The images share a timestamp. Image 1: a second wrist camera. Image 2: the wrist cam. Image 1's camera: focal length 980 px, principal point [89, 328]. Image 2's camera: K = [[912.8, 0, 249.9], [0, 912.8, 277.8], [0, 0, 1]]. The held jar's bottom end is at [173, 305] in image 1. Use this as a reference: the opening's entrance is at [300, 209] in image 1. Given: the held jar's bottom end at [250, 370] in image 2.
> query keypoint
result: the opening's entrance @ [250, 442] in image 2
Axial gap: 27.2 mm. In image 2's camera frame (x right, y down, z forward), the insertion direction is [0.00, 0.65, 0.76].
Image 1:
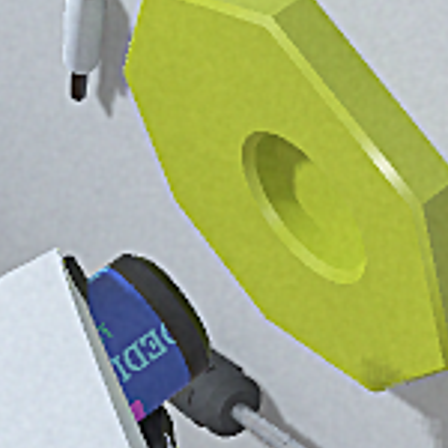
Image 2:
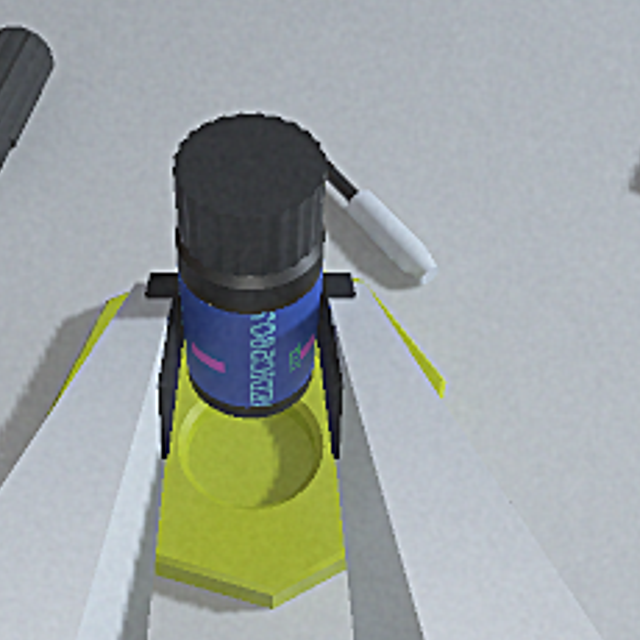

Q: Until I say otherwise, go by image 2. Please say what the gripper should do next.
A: It's lined up and straight, so guide it straight in.
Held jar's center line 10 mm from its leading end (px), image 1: [122, 342]
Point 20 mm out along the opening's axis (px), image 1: [205, 278]
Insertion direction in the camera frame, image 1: [0.80, -0.58, 0.17]
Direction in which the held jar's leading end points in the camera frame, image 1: [0.80, -0.58, 0.17]
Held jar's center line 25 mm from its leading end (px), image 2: [250, 280]
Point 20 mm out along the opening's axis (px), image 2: [250, 387]
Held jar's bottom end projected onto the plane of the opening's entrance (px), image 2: [250, 447]
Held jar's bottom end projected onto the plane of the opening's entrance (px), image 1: [304, 210]
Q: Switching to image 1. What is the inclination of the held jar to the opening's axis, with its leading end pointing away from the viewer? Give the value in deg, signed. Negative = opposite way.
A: 0
